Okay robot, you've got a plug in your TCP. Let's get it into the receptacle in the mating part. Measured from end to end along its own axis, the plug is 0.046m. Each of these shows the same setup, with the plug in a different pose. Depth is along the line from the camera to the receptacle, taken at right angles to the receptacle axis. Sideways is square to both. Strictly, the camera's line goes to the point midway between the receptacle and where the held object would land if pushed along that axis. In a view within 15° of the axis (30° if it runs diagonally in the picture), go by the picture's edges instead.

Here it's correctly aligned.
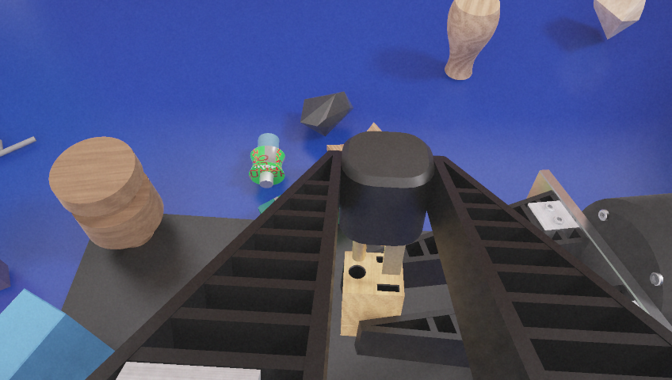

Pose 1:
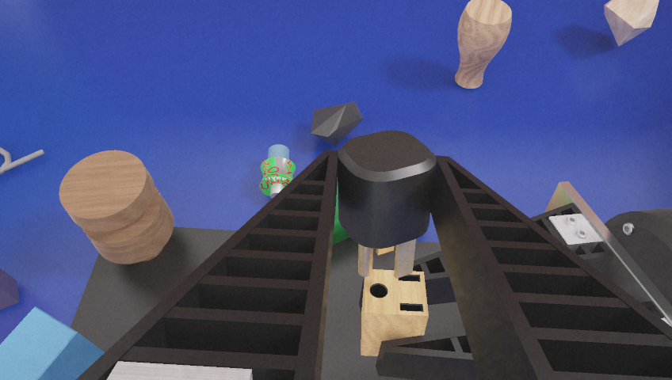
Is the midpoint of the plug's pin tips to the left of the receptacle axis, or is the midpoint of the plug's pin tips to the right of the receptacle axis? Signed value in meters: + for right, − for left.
-0.006

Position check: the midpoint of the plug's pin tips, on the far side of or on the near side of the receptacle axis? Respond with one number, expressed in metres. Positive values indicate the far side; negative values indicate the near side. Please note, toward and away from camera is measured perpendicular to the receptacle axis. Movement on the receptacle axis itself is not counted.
+0.002

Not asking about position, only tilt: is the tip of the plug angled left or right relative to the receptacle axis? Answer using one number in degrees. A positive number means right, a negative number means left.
+3

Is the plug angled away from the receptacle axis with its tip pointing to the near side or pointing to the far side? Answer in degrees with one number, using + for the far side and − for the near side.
-6
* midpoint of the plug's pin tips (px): (380, 267)
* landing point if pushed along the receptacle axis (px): (378, 284)

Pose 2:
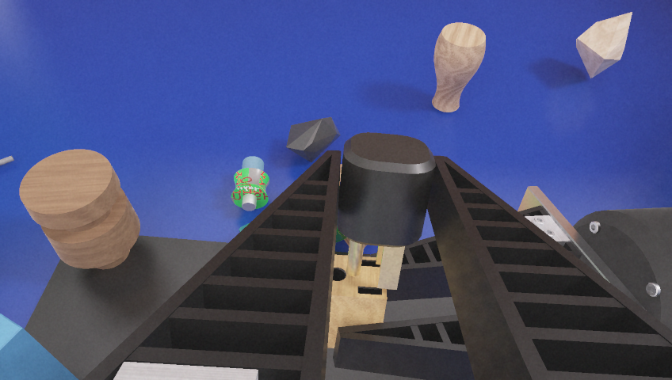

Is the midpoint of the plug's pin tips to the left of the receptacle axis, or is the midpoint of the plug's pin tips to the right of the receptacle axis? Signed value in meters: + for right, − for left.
+0.005

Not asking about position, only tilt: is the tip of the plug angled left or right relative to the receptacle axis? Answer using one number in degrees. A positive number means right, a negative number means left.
-1

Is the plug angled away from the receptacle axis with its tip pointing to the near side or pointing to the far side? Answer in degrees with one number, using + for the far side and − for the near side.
-8
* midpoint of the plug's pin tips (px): (370, 274)
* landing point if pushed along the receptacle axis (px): (370, 277)

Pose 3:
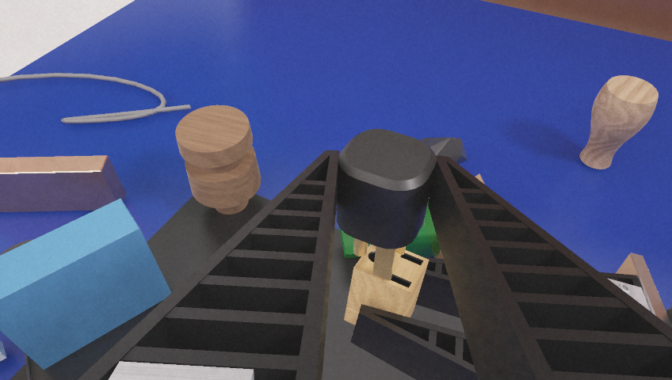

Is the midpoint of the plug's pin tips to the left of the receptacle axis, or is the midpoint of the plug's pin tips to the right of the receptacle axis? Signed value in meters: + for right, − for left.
-0.006

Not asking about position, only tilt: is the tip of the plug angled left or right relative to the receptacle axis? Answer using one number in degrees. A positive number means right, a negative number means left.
+3

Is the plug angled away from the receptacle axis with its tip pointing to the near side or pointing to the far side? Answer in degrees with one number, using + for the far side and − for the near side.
+8
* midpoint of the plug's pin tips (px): (375, 258)
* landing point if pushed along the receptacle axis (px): (374, 261)

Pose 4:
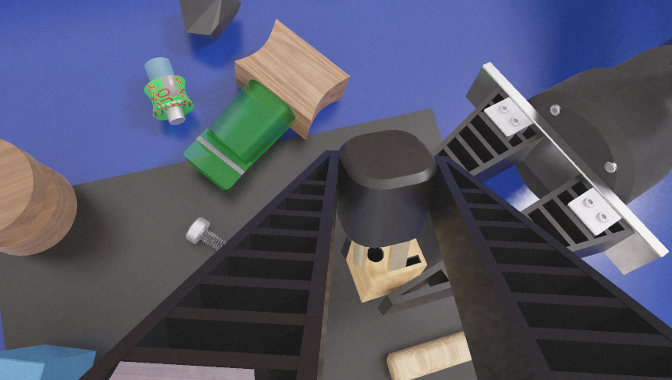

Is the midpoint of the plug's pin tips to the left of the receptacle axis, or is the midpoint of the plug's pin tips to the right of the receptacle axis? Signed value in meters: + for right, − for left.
-0.003

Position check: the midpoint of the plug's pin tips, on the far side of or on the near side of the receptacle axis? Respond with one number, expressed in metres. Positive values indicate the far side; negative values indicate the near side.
-0.007

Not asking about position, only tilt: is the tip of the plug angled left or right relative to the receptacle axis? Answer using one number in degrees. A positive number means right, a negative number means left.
+12

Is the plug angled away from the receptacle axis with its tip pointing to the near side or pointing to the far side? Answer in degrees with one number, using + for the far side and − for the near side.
-17
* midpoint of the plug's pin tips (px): (375, 258)
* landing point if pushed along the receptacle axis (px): (373, 261)

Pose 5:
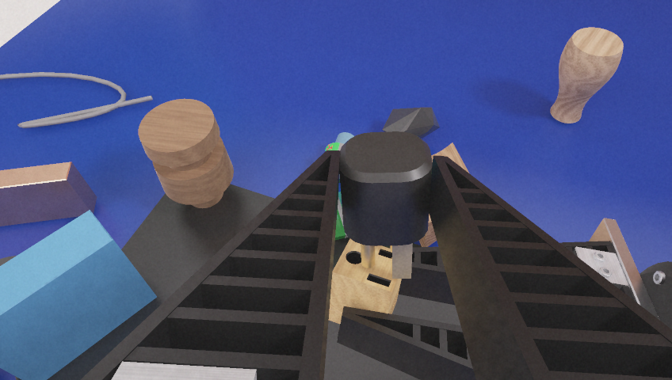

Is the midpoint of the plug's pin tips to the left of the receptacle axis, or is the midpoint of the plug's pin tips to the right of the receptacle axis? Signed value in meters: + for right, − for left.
+0.005

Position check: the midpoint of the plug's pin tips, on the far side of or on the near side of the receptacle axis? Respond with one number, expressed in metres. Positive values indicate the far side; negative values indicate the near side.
-0.001

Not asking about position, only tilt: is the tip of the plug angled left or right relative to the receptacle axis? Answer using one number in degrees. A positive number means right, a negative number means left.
+7

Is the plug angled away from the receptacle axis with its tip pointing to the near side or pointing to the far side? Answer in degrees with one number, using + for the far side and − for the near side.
0
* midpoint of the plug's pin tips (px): (385, 263)
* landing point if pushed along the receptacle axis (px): (384, 267)
